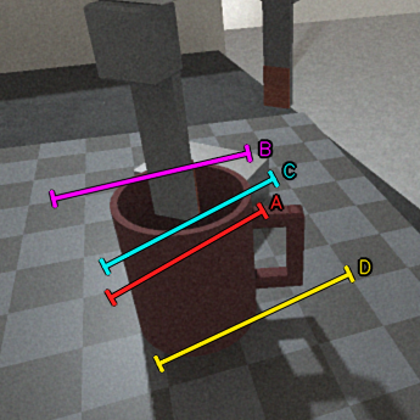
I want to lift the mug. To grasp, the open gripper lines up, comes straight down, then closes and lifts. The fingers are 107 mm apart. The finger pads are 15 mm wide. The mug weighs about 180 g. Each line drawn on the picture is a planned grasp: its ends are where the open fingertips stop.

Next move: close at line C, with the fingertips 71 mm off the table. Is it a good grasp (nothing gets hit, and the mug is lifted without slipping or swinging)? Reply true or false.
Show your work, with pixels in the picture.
Open fingertips: [104, 266] and [273, 178]
Way in: clear.
The fingers overlap it by 11 mm from their tips.
Width at the pads: 68 mm
Once gripped, the pads press on it about 10° from head-on.
Weight: about 180 g
Center of mass: [204, 264], 6 mm horizontally from the middle of where it's gripped
The pads can hold that.
Answer: true
